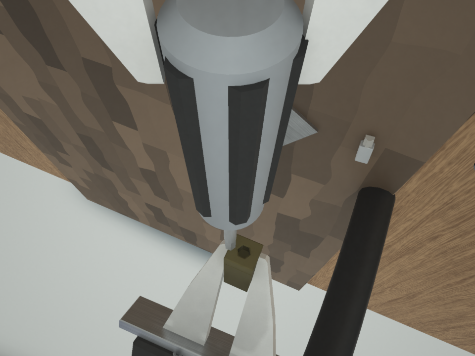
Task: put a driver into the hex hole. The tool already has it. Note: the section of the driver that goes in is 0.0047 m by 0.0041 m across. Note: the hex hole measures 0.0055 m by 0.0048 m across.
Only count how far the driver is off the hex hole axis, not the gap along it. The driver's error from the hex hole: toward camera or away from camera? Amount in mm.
Away from camera, 1.8 mm.
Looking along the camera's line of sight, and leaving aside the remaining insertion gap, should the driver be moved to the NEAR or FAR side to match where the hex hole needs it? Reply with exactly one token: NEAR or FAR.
NEAR
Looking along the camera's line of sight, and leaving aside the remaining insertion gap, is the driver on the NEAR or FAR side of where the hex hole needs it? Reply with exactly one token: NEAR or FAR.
FAR
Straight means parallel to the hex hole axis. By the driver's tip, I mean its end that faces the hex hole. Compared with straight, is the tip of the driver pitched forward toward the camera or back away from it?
The tip is pitched back away from the camera.
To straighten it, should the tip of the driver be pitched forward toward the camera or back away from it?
The tip should be pitched forward toward the camera.
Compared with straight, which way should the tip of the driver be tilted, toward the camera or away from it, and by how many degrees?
Toward the camera, 2.3°
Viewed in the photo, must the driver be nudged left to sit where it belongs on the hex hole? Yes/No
No
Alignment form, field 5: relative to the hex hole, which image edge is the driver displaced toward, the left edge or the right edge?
Left edge
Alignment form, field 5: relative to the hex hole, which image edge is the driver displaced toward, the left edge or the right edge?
Left edge
